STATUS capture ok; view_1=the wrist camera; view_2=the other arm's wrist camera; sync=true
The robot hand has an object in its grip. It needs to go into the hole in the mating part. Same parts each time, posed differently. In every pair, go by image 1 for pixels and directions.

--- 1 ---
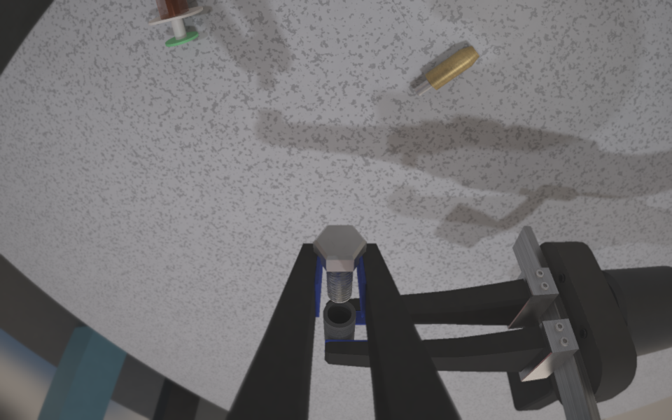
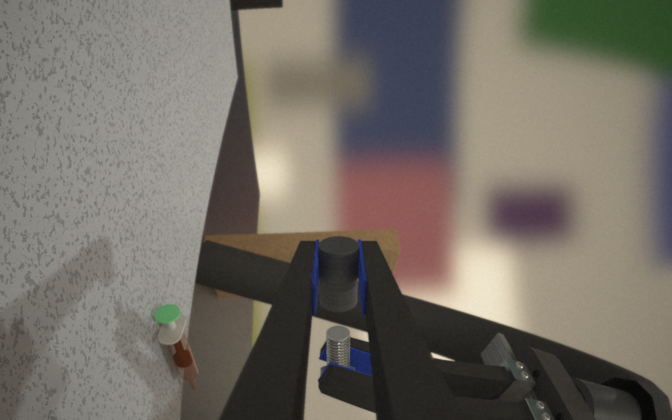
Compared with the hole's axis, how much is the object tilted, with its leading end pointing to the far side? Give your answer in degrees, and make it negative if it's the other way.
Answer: 0

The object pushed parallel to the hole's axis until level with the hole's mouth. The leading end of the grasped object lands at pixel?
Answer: [339, 313]

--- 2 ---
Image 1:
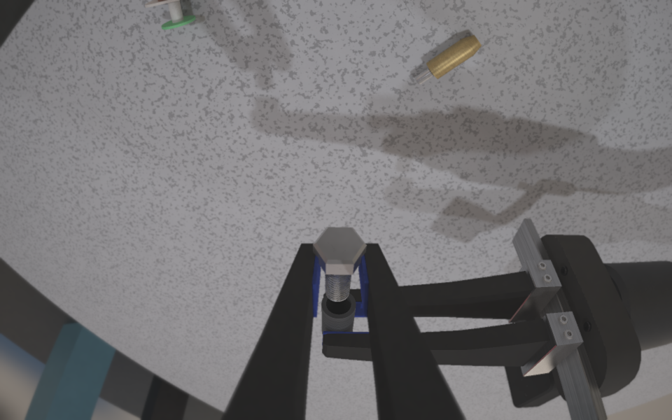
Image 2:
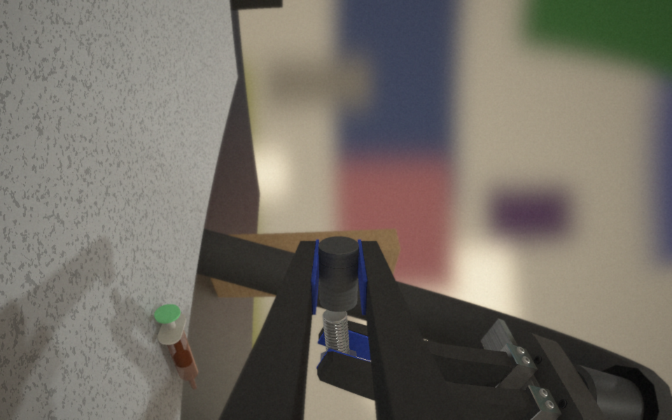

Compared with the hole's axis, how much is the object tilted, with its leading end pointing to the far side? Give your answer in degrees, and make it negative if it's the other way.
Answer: +4

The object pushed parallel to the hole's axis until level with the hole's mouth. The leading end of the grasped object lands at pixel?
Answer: [336, 300]

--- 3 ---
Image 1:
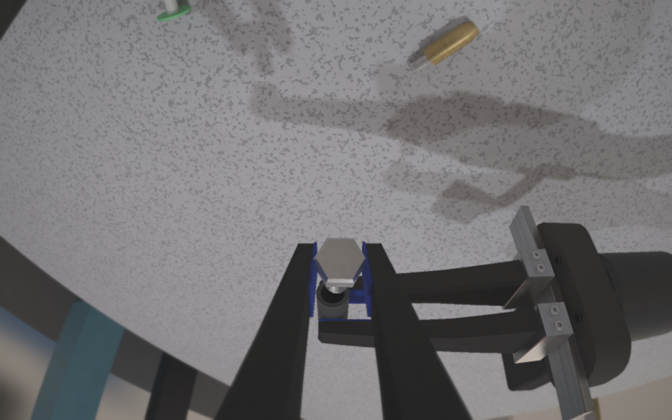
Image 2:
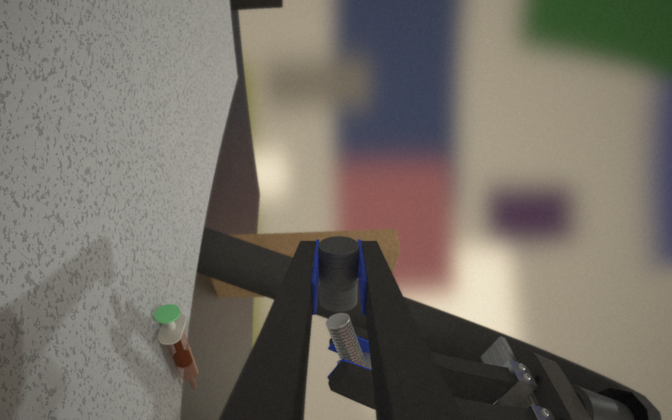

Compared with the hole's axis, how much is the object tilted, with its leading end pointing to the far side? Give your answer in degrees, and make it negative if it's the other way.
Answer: +17

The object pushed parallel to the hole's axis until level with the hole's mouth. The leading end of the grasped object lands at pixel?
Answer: [336, 291]

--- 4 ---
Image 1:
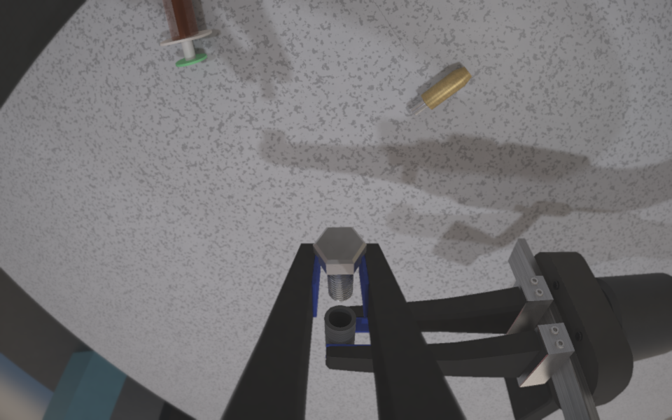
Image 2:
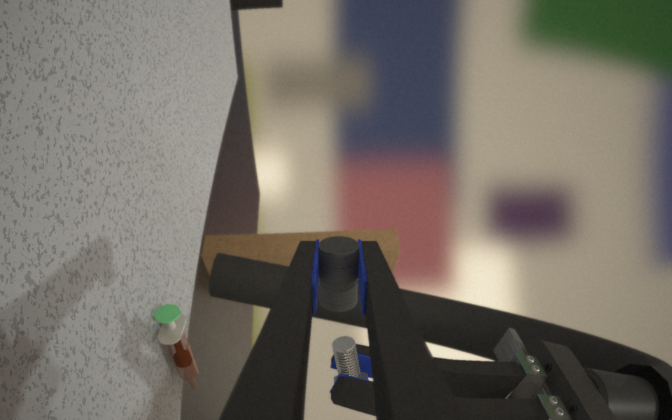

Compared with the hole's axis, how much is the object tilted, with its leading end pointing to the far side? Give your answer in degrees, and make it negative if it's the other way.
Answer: +8

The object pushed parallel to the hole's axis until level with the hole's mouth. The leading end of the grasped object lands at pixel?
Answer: [340, 321]
